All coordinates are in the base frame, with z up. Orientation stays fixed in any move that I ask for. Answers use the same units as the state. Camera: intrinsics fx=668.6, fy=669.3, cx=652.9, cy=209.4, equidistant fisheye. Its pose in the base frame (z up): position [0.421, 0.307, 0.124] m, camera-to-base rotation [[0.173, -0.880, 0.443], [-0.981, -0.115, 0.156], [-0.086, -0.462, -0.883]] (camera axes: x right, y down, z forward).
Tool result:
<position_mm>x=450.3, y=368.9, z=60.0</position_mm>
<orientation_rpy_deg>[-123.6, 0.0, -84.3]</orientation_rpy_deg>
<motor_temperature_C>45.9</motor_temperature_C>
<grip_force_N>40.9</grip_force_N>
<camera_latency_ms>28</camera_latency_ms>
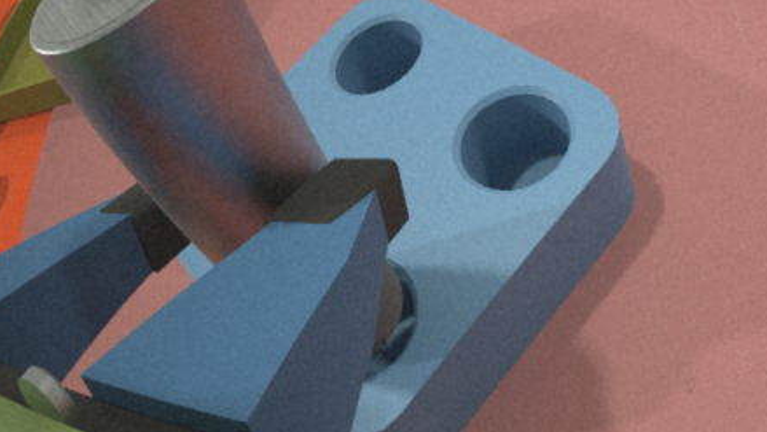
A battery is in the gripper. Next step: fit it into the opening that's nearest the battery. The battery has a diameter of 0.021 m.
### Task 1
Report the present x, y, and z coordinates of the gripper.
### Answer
x=450.3, y=368.9, z=60.0
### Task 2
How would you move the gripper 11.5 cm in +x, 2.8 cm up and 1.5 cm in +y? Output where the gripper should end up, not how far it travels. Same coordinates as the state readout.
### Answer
x=565.3, y=383.9, z=88.0
